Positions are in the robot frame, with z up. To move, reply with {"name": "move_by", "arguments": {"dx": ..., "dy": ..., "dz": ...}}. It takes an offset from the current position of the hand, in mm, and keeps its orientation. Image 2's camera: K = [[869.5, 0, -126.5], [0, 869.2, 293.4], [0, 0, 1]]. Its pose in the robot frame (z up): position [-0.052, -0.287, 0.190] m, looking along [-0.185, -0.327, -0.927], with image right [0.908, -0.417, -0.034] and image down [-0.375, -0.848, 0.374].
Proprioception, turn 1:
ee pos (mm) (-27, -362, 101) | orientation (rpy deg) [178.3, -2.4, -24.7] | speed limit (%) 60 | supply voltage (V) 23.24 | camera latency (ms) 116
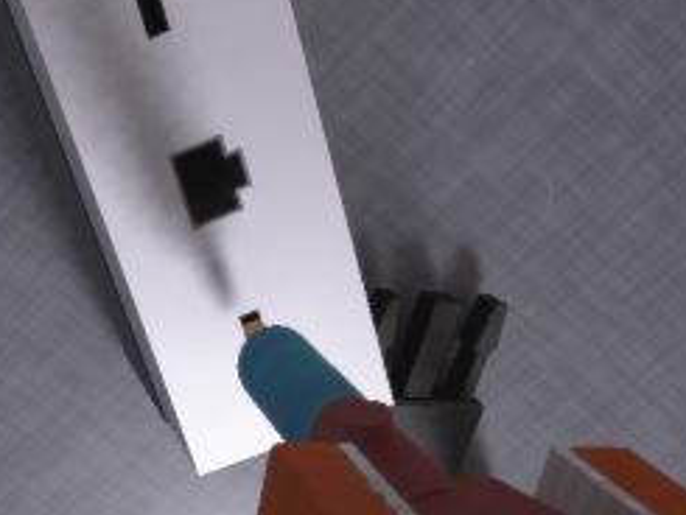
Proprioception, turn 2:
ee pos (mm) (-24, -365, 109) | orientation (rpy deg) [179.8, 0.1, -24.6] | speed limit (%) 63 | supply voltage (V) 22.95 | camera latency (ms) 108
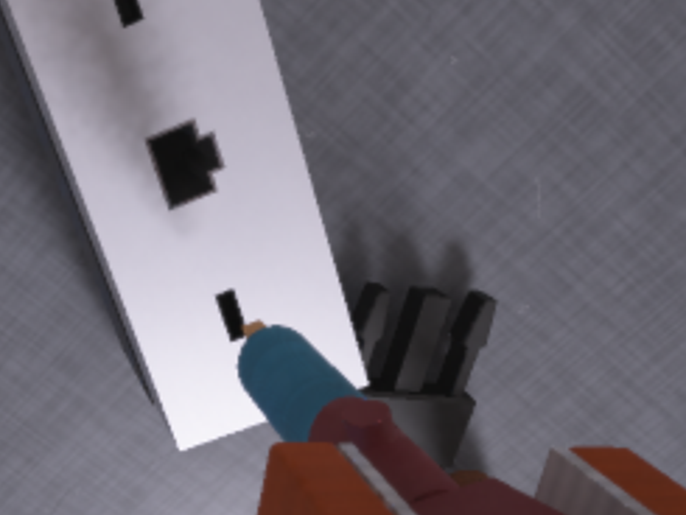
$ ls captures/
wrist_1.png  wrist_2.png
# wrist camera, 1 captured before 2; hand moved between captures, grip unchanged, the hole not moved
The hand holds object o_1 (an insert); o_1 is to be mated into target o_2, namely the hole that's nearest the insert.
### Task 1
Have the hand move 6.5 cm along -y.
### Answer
{"name": "move_by", "arguments": {"dx": 0, "dy": -65, "dz": 0}}

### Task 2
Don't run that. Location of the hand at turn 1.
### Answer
(-27, -362, 101)

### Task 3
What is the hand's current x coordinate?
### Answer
-24 mm

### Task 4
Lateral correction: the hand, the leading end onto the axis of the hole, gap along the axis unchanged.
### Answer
{"name": "move_by", "arguments": {"dx": 0, "dy": 0, "dz": 0}}
